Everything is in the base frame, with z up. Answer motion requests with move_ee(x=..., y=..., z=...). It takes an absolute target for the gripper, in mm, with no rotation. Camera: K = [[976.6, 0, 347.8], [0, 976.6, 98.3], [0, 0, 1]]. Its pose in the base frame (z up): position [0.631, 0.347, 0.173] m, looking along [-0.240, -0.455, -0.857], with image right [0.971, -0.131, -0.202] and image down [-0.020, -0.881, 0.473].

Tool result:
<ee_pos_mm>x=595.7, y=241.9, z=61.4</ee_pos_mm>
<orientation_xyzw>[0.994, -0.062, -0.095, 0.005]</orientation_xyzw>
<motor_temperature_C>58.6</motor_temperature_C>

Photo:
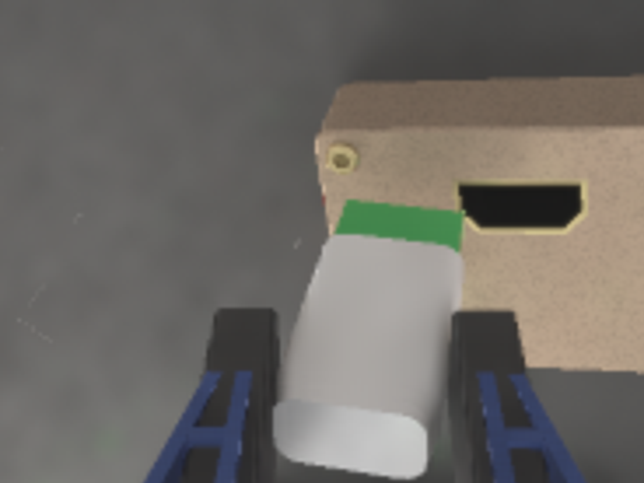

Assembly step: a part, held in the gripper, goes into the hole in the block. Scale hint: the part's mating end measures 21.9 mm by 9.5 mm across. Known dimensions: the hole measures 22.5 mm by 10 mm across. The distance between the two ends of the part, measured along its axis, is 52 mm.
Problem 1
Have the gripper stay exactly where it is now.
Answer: move_ee(x=595.7, y=241.9, z=61.4)

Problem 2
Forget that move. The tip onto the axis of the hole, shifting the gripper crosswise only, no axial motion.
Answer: move_ee(x=616.7, y=242.0, z=61.4)
